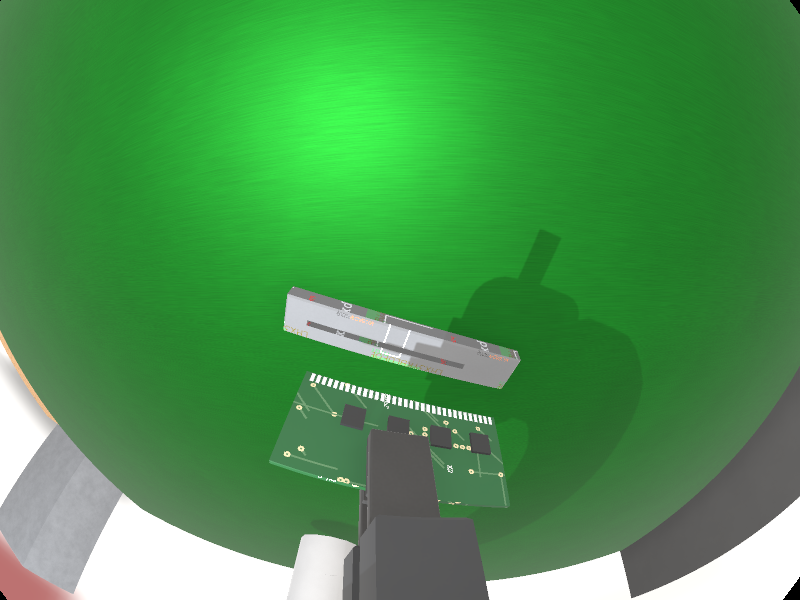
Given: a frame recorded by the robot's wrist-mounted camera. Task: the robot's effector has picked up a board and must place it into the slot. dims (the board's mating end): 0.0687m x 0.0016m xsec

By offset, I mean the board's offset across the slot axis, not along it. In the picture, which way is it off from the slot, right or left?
right
